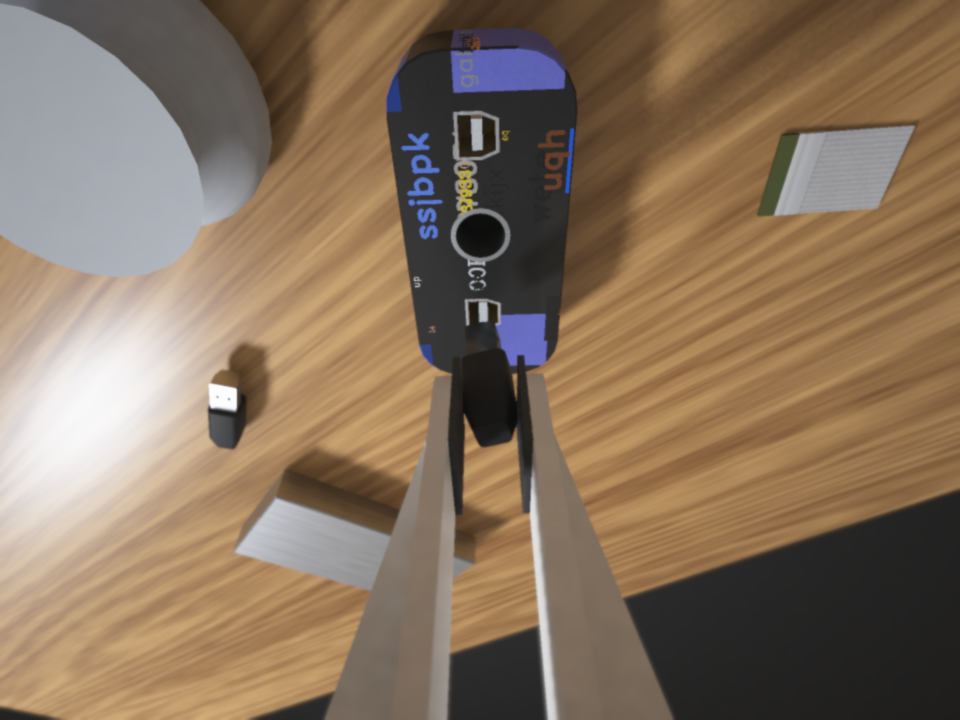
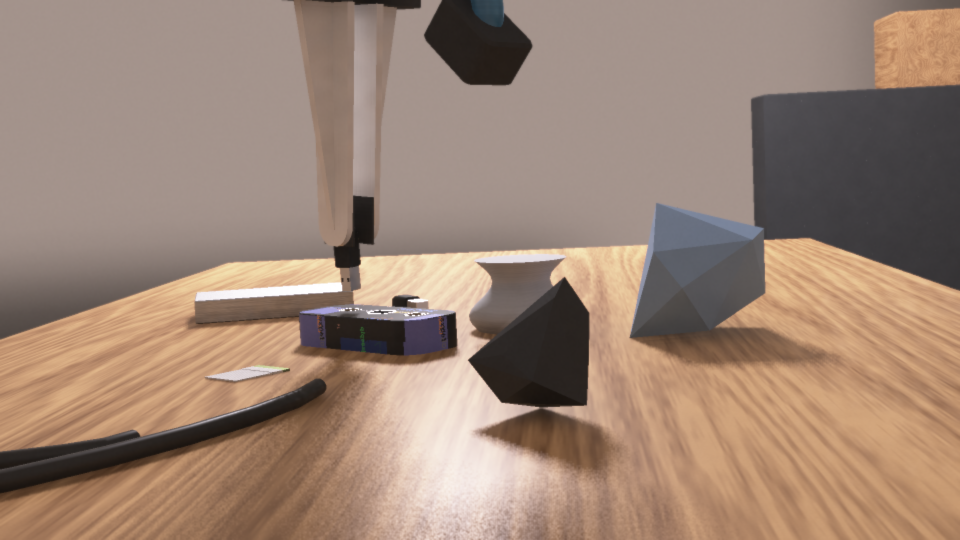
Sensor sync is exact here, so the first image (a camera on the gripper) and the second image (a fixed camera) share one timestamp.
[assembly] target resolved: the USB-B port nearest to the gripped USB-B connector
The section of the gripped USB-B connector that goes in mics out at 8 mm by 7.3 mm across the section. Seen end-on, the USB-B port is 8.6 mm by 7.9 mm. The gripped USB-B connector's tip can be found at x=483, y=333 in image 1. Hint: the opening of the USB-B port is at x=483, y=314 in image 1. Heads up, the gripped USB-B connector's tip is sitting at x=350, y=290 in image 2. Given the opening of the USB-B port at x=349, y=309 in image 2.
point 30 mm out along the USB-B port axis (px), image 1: x=484, y=395
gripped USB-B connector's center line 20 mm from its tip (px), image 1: x=488, y=390
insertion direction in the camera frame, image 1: [0.00, -0.67, 0.74]
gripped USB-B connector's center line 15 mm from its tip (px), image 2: x=347, y=260
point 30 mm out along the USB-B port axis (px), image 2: x=346, y=250
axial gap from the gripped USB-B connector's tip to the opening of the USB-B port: 10 mm
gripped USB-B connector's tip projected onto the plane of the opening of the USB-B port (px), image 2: x=351, y=309
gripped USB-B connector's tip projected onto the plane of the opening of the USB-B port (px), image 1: x=483, y=309
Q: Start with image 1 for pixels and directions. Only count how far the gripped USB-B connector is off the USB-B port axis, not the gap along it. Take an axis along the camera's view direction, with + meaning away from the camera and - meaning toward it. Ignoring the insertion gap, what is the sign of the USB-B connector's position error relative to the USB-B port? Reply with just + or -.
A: -
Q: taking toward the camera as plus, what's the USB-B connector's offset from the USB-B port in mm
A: +1 mm
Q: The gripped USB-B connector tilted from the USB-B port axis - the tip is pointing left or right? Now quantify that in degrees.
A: 3 degrees left
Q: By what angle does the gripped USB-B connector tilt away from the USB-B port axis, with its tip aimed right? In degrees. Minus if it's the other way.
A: -3
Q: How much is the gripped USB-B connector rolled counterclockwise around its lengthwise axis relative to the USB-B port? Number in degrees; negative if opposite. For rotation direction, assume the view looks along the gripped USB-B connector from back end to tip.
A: 14
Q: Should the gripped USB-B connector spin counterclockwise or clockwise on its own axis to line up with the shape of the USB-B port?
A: clockwise
